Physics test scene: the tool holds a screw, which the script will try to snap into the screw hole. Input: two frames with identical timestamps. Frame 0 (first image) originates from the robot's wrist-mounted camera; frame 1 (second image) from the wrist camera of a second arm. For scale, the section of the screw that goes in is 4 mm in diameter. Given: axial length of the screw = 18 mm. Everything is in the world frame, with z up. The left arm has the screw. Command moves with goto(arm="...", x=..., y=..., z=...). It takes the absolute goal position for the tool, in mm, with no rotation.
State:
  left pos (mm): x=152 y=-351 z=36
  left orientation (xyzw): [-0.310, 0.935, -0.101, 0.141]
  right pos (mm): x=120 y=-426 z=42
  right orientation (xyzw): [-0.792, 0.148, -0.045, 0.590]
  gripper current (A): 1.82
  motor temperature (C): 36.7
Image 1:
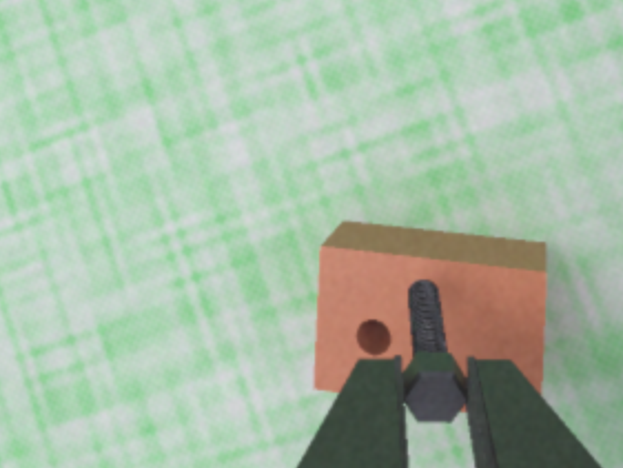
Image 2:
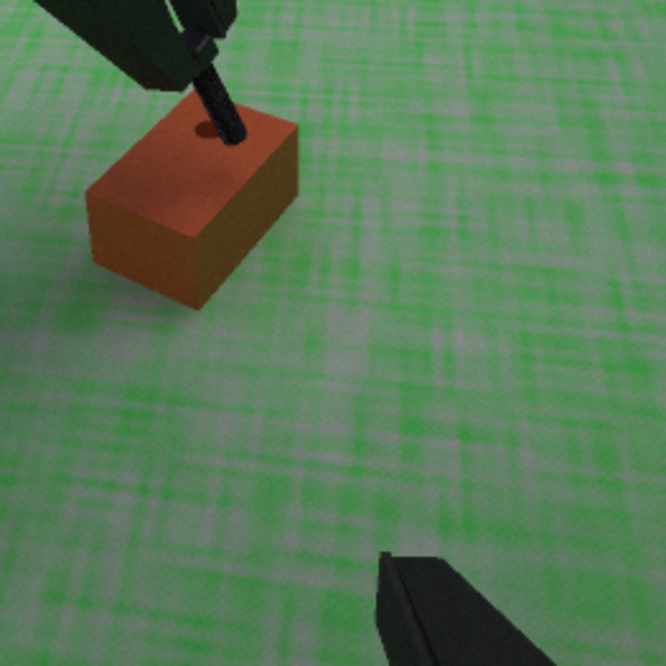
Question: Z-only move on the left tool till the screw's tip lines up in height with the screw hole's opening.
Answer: goto(arm="left", x=152, y=-351, z=29)
